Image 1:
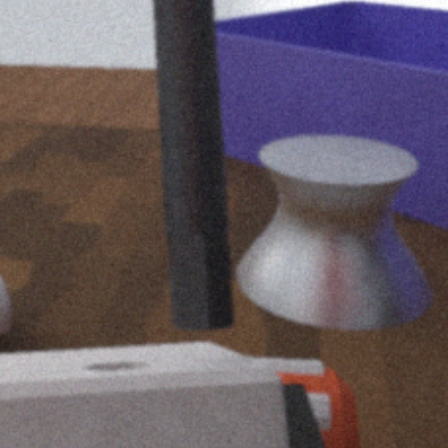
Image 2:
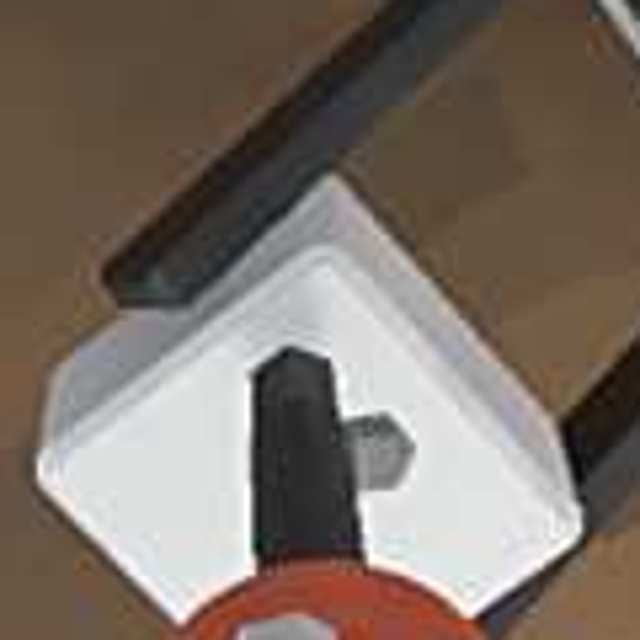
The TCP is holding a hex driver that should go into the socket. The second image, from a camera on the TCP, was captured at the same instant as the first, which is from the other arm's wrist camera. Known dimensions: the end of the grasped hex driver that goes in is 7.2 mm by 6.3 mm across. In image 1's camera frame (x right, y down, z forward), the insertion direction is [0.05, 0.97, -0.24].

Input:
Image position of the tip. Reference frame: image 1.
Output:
(203, 327)
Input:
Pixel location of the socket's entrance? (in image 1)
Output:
(117, 366)
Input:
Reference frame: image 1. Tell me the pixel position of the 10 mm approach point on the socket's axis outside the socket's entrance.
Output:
(111, 271)
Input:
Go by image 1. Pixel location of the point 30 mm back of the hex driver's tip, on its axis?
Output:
(186, 61)
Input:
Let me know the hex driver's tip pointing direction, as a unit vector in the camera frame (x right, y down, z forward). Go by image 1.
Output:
[0.03, 0.98, -0.20]
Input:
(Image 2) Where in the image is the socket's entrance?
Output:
(368, 454)
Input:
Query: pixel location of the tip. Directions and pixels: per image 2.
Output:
(294, 385)
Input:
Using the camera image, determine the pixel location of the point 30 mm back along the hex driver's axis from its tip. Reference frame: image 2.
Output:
(312, 593)
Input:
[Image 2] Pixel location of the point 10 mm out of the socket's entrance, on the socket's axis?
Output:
(375, 521)
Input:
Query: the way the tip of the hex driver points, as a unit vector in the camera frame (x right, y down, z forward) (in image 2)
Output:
[-0.03, -0.30, 0.95]
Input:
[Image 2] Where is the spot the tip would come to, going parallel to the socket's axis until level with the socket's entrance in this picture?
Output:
(293, 364)
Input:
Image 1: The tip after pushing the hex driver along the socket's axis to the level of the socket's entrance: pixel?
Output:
(205, 361)
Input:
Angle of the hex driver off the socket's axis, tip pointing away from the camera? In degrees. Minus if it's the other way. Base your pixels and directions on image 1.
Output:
2
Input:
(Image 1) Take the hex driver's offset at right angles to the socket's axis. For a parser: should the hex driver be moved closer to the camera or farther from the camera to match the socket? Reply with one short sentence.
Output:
It should be moved closer to the camera.
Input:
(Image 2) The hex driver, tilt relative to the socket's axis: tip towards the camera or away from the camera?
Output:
Away
